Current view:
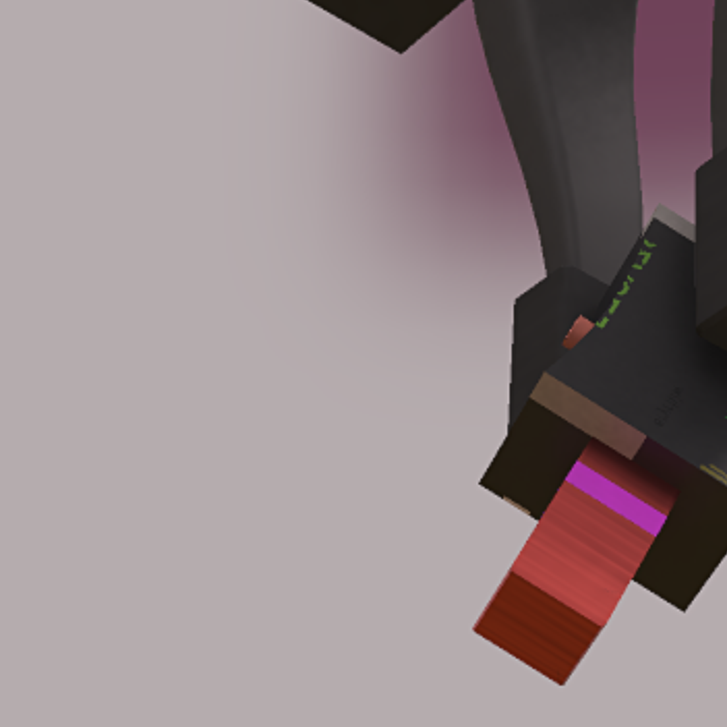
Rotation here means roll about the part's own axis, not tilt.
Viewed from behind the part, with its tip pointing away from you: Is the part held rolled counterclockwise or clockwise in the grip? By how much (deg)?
Clockwise, 19°
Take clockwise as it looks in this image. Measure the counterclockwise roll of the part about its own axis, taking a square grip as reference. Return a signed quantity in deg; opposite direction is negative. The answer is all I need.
19
